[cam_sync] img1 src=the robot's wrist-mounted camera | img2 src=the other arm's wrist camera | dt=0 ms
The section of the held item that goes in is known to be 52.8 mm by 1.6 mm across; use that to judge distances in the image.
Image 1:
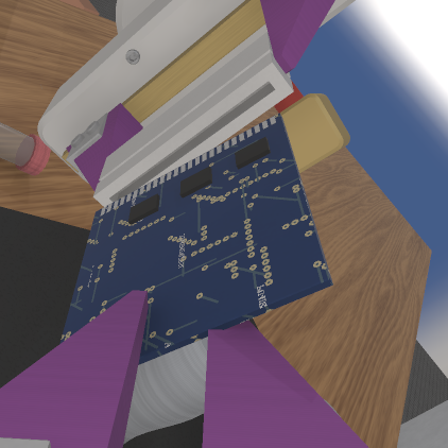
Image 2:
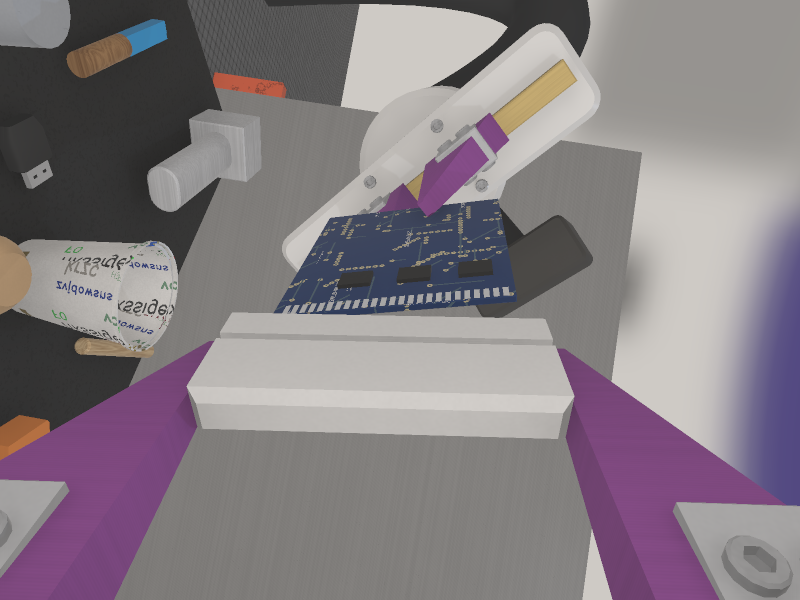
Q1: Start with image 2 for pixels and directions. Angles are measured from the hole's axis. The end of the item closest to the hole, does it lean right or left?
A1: It leans left.
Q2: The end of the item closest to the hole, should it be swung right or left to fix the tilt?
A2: It should be swung right.
